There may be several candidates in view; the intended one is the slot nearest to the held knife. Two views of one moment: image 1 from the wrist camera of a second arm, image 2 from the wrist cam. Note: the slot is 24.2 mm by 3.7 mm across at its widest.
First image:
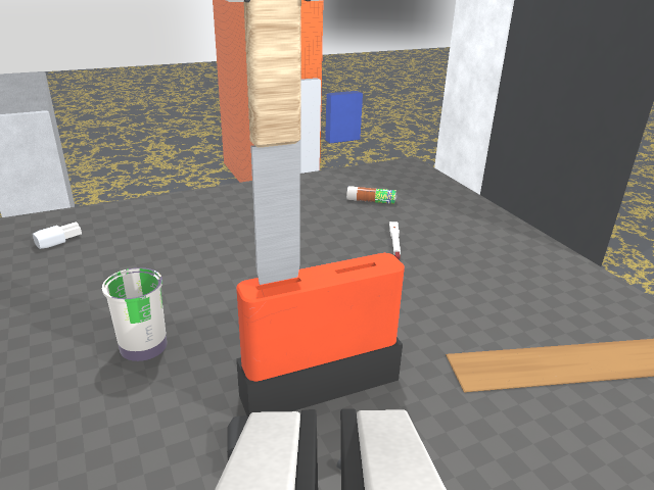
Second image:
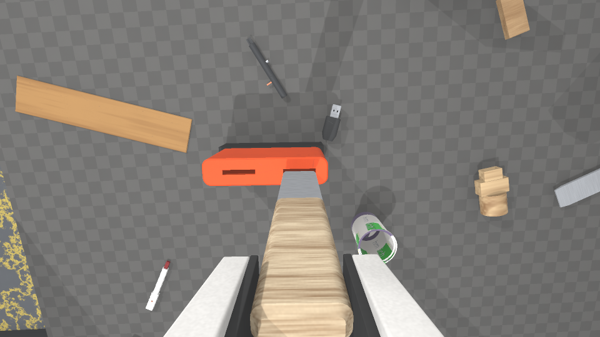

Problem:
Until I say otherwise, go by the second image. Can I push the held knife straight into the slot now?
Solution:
Yes. It's lined up and straight, so push it straight in.
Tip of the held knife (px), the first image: (278, 280)
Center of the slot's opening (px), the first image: (278, 283)
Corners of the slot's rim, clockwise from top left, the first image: (255, 286), (299, 277), (301, 281), (257, 290)
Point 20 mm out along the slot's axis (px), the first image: (278, 250)
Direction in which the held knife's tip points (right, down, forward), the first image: [-0.03, 0.87, 0.49]
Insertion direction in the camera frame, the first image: [-0.03, 0.87, 0.49]
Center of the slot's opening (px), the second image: (299, 171)
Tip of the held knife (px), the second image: (299, 171)
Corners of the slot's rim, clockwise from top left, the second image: (282, 169), (315, 168), (315, 173), (283, 173)
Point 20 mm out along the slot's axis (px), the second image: (299, 177)
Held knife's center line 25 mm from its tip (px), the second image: (299, 180)
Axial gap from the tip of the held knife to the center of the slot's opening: 2.1 mm
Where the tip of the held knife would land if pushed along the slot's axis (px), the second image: (299, 171)
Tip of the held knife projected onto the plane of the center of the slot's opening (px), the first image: (278, 283)
